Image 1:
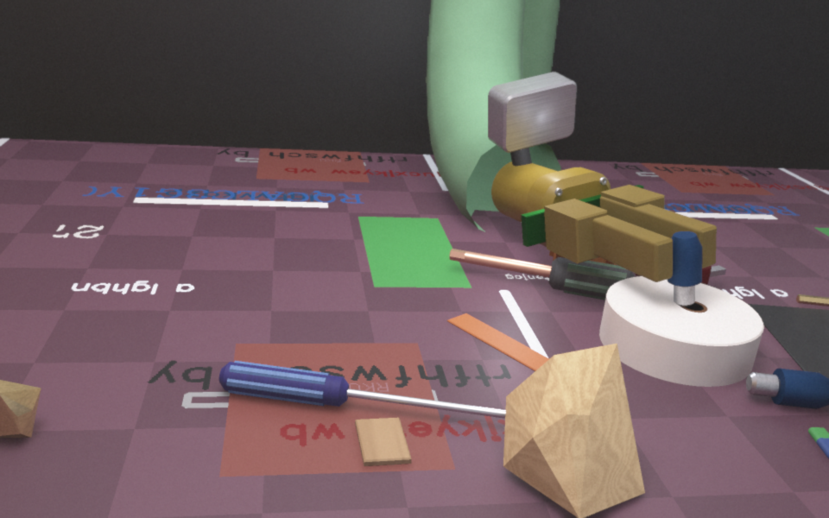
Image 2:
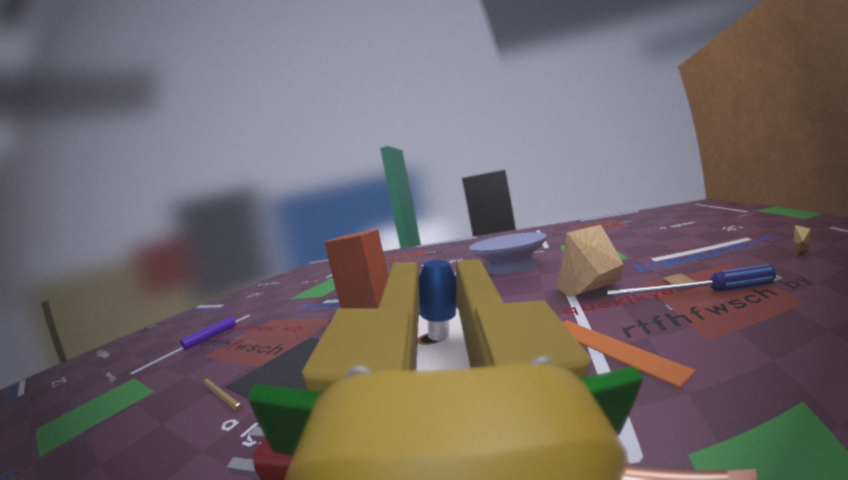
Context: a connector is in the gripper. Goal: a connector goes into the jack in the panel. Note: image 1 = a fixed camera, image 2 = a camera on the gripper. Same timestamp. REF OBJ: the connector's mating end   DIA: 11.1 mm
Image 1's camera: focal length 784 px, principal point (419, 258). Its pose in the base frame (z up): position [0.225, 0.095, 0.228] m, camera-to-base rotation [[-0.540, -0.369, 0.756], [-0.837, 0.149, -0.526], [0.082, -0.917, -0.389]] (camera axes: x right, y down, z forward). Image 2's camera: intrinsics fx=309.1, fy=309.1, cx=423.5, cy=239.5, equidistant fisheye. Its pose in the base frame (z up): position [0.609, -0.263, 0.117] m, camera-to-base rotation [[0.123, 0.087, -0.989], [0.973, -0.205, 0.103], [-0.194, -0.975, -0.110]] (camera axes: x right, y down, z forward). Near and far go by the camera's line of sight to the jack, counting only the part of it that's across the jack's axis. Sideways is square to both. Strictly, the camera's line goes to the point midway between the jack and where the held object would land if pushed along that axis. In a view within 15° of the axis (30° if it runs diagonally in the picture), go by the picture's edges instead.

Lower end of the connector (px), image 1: (684, 303)
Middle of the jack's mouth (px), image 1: (693, 306)
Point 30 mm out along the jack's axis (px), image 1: (705, 256)
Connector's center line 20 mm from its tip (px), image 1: (684, 269)
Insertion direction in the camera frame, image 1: [-0.08, 0.92, 0.39]
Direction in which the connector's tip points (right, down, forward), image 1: [0.11, 0.93, 0.35]
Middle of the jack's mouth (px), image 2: (431, 338)
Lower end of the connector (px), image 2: (438, 337)
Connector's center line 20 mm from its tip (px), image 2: (437, 302)
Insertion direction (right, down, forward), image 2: [0.19, 0.97, 0.11]
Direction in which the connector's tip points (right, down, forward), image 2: [0.04, 0.97, 0.23]
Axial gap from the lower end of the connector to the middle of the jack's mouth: 0.9 mm
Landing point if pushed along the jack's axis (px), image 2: (439, 338)
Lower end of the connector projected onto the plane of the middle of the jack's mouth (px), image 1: (683, 305)
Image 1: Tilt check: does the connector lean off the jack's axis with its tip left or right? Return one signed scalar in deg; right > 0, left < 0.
11
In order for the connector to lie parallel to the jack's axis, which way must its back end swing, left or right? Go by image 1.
Right
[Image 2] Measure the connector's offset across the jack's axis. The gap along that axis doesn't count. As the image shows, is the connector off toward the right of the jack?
Yes
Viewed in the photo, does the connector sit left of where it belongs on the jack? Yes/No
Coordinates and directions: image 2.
No
